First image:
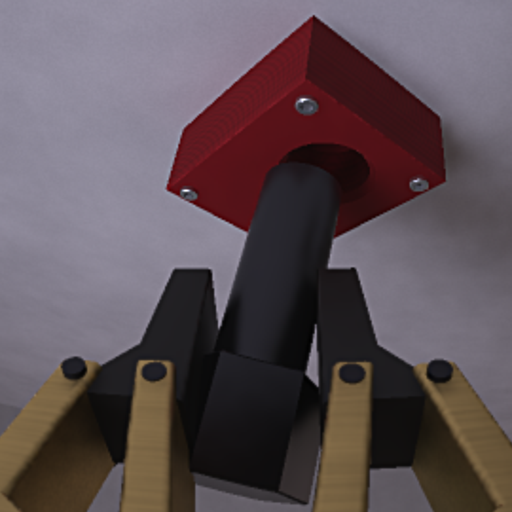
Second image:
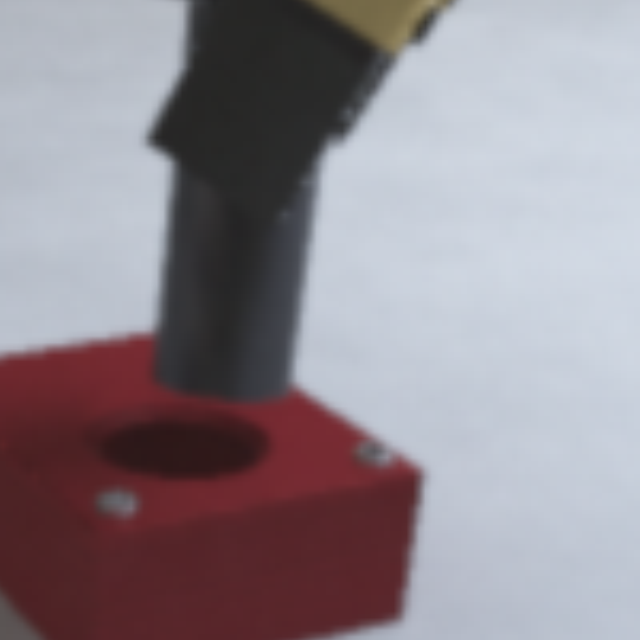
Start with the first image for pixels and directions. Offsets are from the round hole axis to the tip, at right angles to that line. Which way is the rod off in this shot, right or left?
It's off to the left.
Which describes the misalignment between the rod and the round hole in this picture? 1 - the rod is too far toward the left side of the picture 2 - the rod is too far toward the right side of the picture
1
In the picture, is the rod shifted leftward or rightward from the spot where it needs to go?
It's shifted leftward.
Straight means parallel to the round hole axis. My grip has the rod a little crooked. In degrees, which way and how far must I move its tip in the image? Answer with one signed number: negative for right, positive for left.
6.4°
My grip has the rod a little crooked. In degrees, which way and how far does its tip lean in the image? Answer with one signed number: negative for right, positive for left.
-6.4°
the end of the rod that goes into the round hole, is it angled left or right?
right
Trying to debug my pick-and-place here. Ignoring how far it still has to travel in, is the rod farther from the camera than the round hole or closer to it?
Closer
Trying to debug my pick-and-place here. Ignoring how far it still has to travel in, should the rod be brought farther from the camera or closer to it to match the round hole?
Farther
